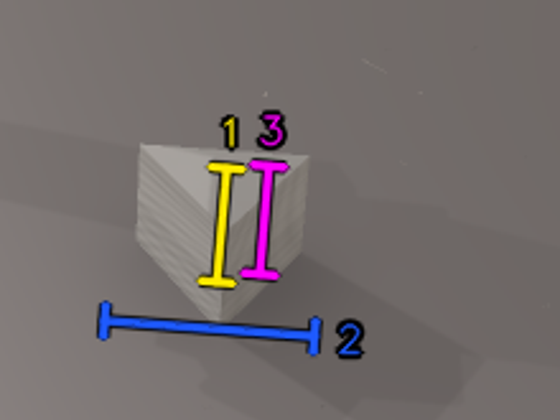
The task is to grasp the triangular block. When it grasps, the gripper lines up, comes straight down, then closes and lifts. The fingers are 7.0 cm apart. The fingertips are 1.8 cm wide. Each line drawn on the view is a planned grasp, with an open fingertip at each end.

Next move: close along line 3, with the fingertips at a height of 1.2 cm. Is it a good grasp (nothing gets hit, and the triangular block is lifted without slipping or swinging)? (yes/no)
no
